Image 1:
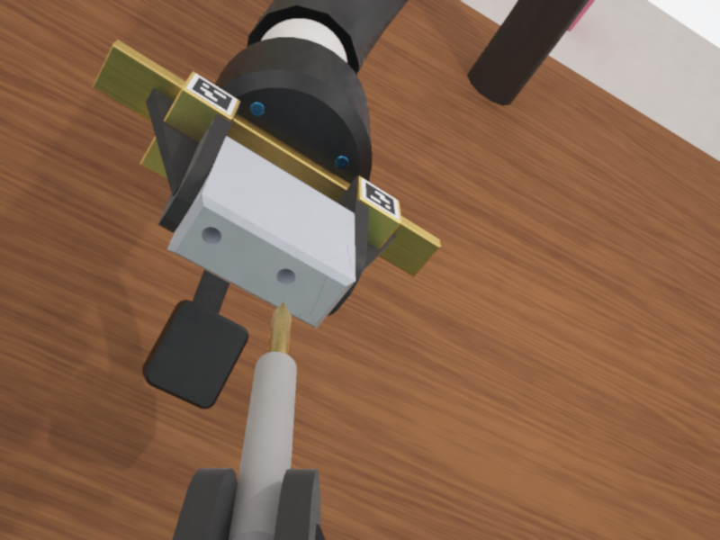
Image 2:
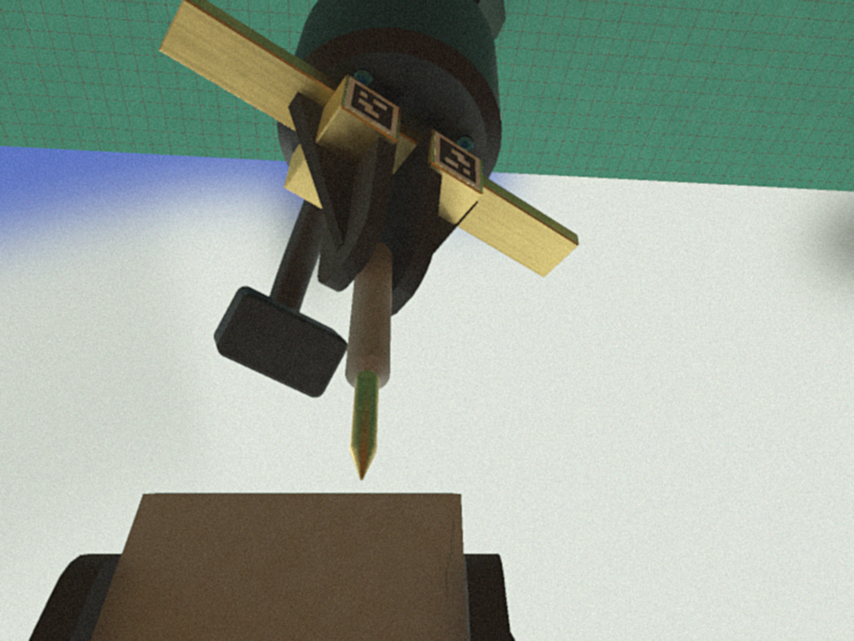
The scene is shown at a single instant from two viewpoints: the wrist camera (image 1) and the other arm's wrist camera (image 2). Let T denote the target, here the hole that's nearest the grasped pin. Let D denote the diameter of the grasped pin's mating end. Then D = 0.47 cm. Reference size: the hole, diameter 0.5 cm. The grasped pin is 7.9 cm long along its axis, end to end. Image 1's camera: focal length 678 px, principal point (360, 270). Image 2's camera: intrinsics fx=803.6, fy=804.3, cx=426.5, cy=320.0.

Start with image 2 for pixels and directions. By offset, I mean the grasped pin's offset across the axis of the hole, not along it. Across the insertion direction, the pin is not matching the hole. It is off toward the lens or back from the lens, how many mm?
Toward the lens, 1.6 mm.
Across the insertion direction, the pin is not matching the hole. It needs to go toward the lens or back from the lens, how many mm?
Back from the lens, 1.6 mm.
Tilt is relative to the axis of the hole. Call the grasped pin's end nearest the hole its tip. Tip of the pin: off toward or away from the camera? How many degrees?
Toward, 6°
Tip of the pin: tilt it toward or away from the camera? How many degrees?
Away, 6°
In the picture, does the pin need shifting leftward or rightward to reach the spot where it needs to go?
It needs shifting leftward.
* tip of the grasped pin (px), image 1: (283, 302)
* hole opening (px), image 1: (286, 276)
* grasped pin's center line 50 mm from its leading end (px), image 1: (269, 433)
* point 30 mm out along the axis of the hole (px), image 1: (275, 349)
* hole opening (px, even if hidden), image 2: (352, 532)
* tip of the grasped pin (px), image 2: (361, 479)
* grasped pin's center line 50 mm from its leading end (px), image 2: (370, 316)
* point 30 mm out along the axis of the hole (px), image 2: (364, 397)
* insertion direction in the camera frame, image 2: [0.00, 0.62, -0.79]
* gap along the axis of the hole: 9.3 mm
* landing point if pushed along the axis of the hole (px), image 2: (357, 526)
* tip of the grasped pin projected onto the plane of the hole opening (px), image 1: (286, 282)
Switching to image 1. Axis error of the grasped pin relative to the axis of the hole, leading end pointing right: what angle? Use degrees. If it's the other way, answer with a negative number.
-1
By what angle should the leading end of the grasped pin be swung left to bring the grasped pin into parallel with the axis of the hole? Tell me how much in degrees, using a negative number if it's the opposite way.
-1
